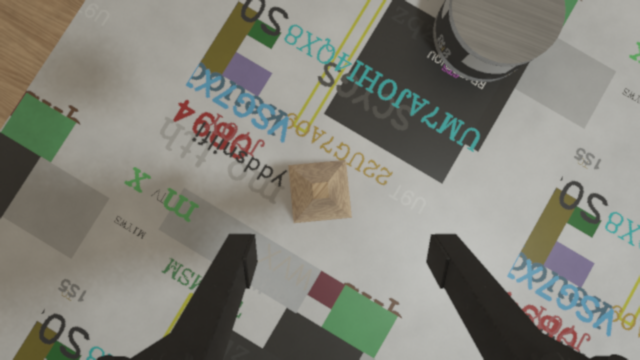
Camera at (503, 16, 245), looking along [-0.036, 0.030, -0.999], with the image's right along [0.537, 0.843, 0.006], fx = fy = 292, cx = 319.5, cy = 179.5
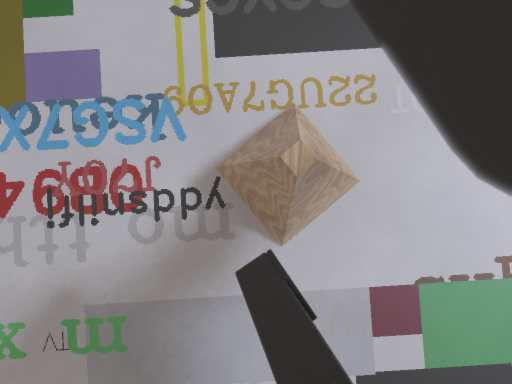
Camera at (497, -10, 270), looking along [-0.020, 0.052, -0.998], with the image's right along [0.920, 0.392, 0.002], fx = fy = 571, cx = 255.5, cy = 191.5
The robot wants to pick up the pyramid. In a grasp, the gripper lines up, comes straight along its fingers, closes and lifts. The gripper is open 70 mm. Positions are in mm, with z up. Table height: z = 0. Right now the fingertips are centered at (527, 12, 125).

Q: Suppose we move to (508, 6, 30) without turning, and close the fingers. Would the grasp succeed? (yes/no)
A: yes
